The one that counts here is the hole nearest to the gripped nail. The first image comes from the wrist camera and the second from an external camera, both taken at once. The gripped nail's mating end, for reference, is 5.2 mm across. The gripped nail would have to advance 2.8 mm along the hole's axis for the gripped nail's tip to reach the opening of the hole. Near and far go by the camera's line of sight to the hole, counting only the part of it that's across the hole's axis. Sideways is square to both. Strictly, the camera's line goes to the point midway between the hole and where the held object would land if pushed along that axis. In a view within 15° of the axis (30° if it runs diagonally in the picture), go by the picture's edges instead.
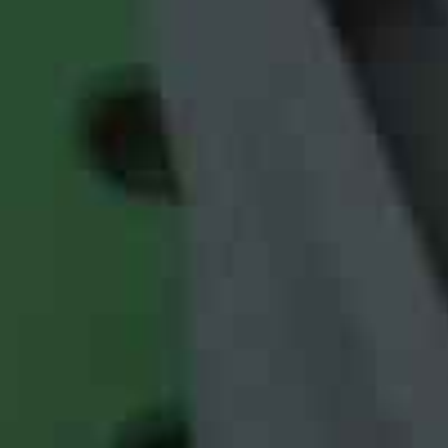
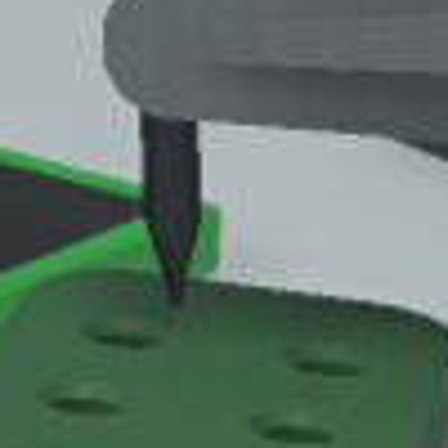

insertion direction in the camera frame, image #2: [-0.10, 0.90, 0.43]
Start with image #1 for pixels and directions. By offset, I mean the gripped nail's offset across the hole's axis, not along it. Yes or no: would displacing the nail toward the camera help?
No
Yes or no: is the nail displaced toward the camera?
Yes
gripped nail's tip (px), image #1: [177, 196]
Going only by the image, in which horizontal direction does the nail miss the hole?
Rightward
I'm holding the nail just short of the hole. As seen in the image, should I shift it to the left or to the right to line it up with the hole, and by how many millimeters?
To the left, 2.4 mm
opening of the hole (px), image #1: [149, 137]
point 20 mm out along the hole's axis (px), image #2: [142, 111]
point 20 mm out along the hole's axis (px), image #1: [195, 12]
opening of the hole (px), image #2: [127, 332]
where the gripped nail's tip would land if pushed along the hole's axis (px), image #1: [170, 210]
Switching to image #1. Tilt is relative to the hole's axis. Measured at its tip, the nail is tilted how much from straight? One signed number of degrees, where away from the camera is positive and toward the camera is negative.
-11°
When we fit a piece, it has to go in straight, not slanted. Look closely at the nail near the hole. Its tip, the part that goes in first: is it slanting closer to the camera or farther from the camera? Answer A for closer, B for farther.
A
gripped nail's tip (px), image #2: [176, 306]
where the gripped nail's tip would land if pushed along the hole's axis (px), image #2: [173, 336]
